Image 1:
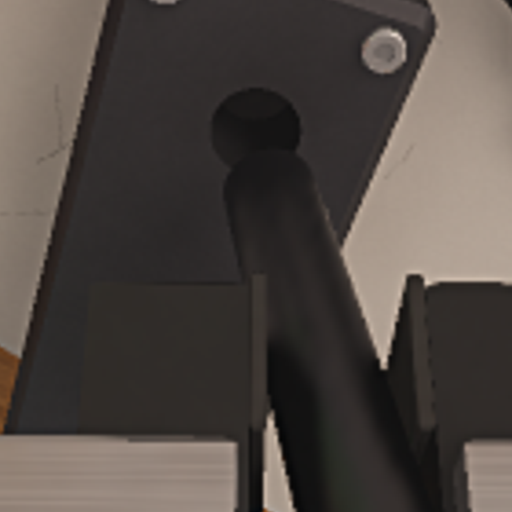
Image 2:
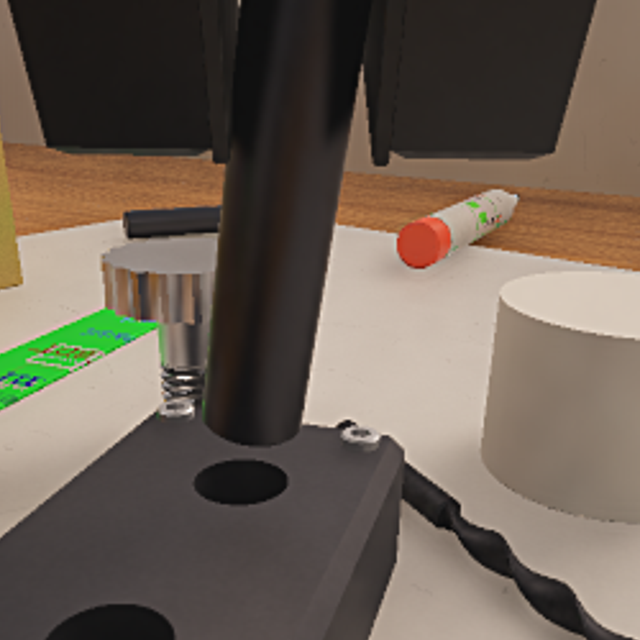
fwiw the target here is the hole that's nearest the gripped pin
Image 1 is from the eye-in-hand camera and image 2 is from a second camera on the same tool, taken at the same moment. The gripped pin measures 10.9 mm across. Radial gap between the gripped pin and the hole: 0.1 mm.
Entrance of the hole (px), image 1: x=255, y=132
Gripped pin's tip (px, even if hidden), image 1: x=268, y=188
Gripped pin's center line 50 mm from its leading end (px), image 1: x=357, y=492
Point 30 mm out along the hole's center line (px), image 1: x=256, y=255
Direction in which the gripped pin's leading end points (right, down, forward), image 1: [-0.11, -0.65, 0.75]
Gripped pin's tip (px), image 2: x=251, y=423
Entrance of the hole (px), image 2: x=241, y=481
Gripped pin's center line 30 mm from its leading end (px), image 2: x=288, y=134
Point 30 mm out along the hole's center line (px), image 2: x=233, y=221
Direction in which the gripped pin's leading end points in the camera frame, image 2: [-0.15, 0.86, 0.48]
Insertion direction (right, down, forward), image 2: [-0.01, 0.90, 0.43]
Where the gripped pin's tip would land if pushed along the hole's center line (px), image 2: x=252, y=494
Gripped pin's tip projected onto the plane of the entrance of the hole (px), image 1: x=267, y=155

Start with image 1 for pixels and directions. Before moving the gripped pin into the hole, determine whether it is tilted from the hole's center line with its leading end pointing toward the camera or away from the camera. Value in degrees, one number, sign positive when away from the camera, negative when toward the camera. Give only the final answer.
-4

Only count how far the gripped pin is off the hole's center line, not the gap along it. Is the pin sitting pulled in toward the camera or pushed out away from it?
Pushed out away from the camera, 3 mm.

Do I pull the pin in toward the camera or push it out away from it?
Pull it in toward the camera, 3 mm.

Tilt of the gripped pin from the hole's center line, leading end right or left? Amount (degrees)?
Left, 8°

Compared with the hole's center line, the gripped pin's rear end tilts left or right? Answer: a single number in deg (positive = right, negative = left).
8

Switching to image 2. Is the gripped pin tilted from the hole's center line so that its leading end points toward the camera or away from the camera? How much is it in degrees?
Away, 4°

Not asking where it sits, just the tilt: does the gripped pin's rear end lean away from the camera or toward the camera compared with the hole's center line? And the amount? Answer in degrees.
Toward, 4°
